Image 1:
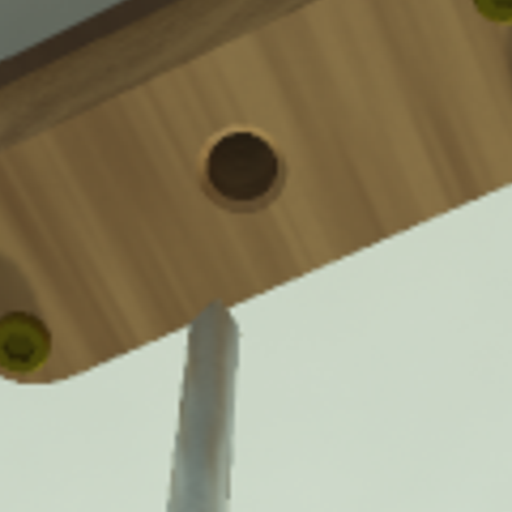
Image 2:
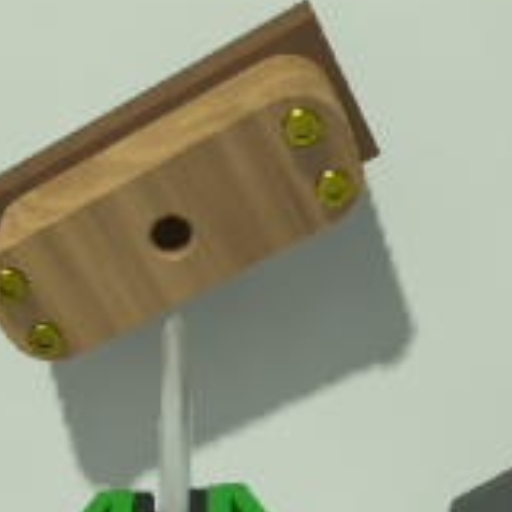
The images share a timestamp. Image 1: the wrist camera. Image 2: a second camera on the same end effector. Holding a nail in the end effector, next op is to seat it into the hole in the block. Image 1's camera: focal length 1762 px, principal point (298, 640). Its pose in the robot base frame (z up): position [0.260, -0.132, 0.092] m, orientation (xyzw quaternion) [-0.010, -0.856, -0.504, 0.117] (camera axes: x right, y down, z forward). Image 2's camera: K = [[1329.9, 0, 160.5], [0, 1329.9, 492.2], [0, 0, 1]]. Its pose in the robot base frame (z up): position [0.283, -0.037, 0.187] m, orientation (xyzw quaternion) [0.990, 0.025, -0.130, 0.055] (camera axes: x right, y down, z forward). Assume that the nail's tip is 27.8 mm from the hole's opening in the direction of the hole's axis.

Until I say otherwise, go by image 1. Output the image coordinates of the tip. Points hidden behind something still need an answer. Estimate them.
(217, 302)
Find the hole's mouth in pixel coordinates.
(242, 170)
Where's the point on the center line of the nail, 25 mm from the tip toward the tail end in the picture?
(201, 469)
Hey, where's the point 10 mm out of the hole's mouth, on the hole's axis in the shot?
(238, 213)
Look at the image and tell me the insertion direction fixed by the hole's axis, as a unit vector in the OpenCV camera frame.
[0.00, -0.56, 0.83]
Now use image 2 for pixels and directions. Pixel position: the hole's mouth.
(171, 237)
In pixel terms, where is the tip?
(177, 313)
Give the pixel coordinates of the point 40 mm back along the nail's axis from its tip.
(174, 468)
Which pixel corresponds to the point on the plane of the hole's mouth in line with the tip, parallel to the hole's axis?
(178, 236)
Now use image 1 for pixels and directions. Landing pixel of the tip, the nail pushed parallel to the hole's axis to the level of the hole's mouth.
(229, 169)
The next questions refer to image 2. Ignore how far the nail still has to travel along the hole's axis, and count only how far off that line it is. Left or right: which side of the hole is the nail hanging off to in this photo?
right
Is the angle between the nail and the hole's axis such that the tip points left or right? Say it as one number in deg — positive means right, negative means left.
0
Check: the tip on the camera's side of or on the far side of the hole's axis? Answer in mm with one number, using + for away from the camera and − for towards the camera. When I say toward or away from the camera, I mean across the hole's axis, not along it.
0.0
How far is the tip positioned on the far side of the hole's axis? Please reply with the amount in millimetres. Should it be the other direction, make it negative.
0.0
